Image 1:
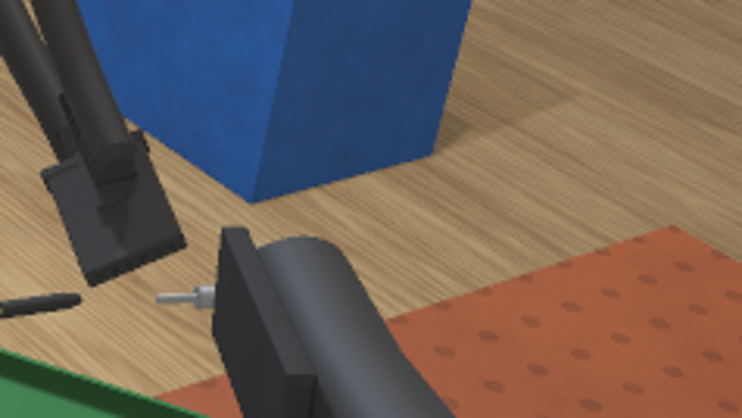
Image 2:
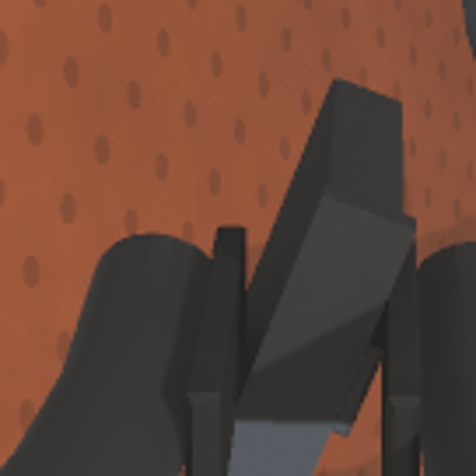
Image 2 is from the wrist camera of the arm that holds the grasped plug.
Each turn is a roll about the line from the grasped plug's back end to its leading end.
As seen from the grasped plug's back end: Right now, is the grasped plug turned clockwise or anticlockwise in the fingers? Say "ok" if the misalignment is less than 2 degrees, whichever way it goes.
clockwise

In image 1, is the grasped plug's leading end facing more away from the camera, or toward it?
toward

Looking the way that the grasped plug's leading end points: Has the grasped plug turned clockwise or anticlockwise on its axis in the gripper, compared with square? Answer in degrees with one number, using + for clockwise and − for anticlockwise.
20

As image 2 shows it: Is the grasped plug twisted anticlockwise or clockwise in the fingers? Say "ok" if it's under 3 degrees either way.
clockwise
